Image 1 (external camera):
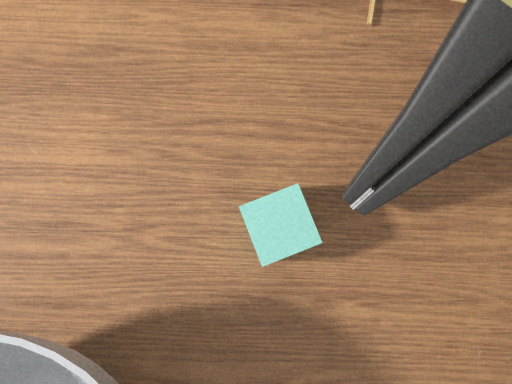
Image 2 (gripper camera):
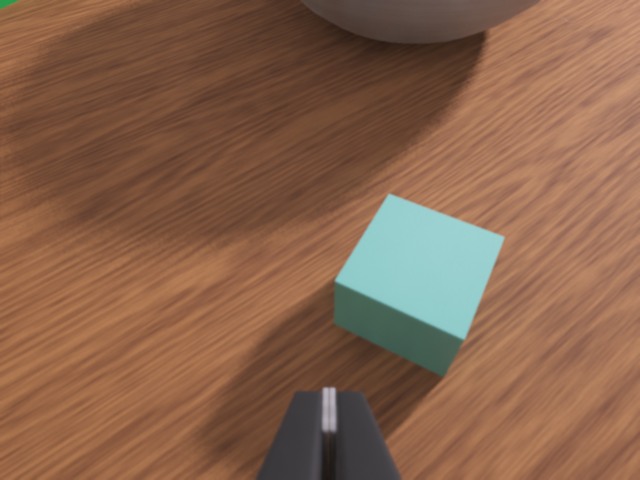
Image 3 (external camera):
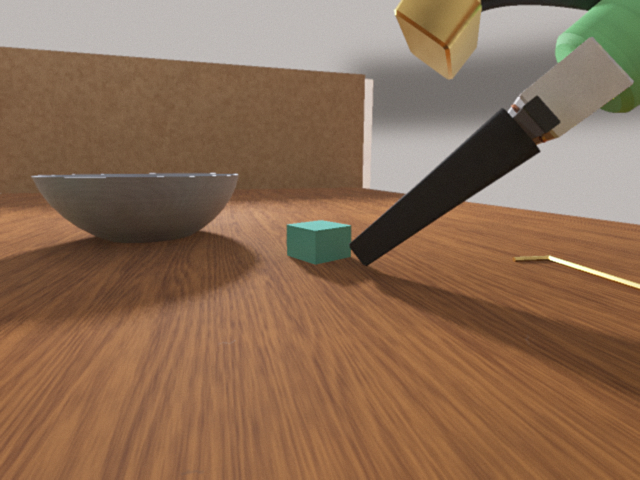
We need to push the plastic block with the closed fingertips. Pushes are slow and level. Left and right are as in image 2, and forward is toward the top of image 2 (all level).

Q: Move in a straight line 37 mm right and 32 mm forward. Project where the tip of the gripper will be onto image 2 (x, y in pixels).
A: (461, 302)

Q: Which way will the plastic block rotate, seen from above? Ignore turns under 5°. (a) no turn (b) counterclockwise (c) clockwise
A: b
